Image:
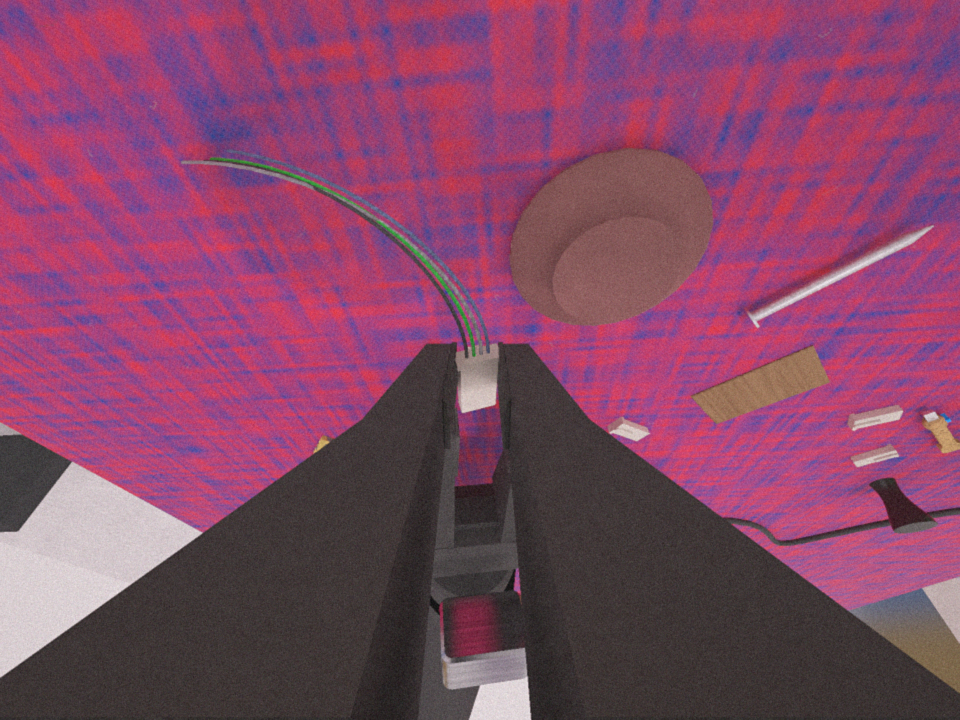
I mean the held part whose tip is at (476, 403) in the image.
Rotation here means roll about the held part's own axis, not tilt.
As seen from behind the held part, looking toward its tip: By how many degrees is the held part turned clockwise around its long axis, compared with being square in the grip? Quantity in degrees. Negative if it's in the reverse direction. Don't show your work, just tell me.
-17.3
